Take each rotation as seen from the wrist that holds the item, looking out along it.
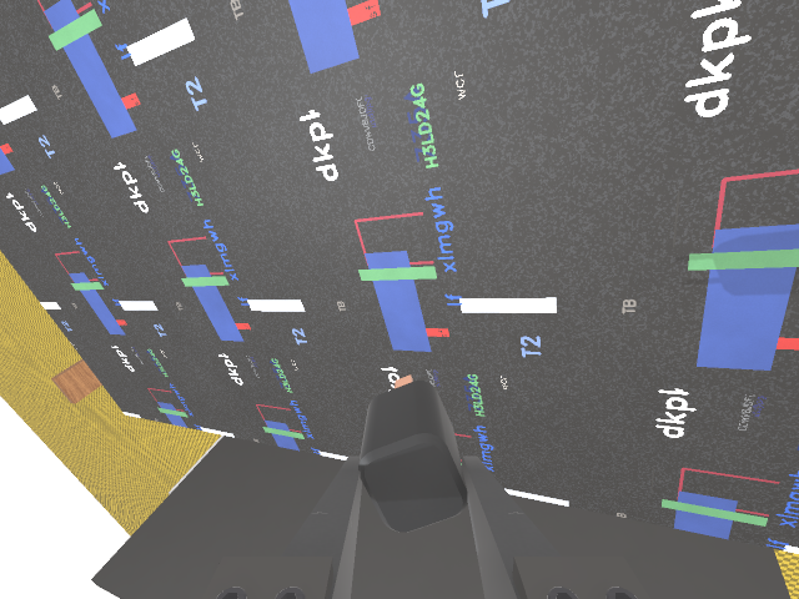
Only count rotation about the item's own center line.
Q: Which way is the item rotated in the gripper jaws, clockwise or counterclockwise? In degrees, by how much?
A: counterclockwise, 23.0°
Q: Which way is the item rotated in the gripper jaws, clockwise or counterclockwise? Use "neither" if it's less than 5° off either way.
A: counterclockwise
